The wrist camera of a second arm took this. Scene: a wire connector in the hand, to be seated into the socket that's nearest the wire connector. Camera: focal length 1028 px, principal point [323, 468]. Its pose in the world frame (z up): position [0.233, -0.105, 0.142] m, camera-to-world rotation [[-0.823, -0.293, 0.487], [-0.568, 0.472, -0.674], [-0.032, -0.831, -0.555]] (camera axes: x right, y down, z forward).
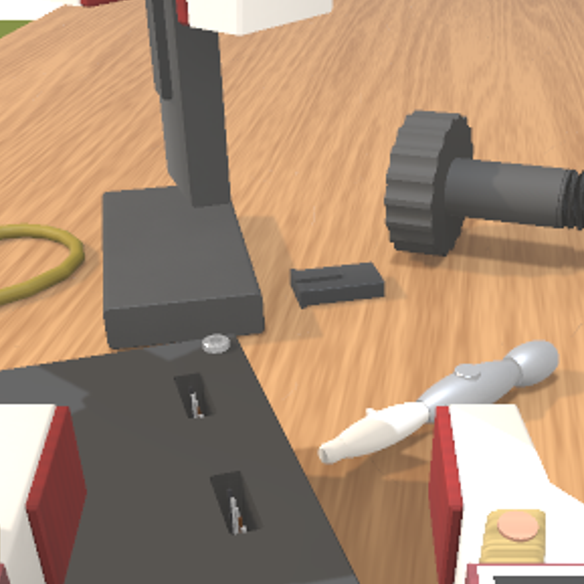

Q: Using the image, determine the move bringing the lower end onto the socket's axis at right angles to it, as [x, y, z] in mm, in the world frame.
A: [0.9, -2.4, 0.0]
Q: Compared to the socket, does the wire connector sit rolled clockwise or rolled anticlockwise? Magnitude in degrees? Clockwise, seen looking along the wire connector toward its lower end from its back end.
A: 2° anticlockwise
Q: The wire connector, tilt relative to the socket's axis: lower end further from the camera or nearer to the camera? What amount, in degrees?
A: 2° nearer
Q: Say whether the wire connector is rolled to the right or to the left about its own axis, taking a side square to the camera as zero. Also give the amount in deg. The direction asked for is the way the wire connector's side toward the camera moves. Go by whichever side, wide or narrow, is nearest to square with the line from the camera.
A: 11° right
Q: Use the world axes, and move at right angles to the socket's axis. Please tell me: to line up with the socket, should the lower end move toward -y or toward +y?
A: -y
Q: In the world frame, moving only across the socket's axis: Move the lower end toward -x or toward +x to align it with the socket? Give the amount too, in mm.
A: 0.9 mm +x
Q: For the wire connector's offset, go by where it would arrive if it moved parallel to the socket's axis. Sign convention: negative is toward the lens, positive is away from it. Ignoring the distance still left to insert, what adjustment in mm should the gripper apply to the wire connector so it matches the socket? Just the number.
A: 2.4
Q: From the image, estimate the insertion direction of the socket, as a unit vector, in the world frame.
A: [0.00, 0.00, -1.00]
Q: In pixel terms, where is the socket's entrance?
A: [235, 501]
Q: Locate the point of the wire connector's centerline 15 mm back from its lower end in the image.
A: [187, 76]
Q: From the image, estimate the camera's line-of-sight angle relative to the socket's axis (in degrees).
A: 55
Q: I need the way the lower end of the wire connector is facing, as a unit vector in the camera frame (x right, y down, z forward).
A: [0.03, 0.85, 0.53]
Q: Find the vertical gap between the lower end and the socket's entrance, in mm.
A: 56.4
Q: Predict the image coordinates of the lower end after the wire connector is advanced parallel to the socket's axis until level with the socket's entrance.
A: [230, 509]
